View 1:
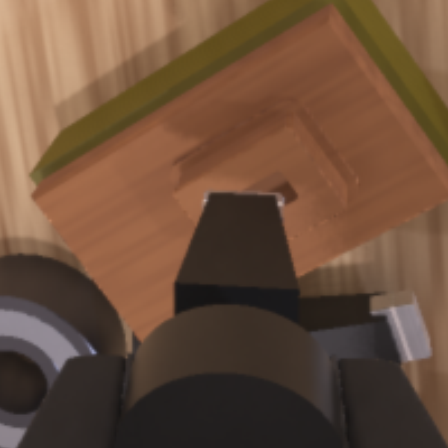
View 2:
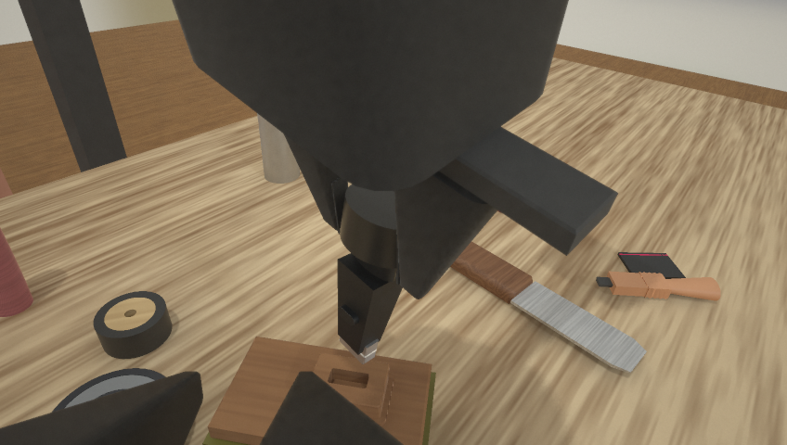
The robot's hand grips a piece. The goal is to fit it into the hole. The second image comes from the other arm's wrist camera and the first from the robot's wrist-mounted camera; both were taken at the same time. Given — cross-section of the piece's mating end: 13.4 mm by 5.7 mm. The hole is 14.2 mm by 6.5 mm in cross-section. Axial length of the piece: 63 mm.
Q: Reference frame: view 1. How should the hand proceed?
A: Tilt the piece's back end 5° to the left and 6° further from the camera, pivoting on its leading end. Turn it 36° anticlockwise, as seen from its back end. Shift the piece 2 mm to the right and 5 mm further from the camera. Then guide it straight in.
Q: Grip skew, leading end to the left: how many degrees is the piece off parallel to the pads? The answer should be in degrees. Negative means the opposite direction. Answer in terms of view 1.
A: -3
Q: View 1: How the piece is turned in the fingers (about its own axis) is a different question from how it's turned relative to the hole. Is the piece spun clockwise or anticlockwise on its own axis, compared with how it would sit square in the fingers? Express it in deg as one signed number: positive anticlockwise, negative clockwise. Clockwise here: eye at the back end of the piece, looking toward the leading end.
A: -1
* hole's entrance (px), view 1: (258, 201)
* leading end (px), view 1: (243, 205)
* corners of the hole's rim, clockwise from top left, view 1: (216, 204), (279, 169), (300, 197), (237, 232)
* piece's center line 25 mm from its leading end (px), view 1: (239, 281)
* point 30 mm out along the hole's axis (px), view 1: (234, 299)
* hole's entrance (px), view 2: (348, 378)
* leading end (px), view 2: (356, 349)
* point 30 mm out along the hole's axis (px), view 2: (347, 319)
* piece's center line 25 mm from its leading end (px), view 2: (366, 299)
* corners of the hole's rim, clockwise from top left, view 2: (332, 367), (369, 374), (366, 388), (327, 382)
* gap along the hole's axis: 11 mm
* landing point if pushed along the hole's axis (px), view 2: (356, 368)
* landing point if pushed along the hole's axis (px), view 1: (251, 176)
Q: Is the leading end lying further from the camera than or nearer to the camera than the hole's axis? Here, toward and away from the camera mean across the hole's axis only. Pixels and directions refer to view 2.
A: further
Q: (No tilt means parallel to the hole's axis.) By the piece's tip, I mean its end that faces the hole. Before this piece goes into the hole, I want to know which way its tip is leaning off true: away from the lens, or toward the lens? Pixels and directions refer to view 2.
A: Away from the lens
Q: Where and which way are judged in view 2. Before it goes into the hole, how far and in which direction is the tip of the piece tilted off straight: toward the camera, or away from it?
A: 2° away from the camera
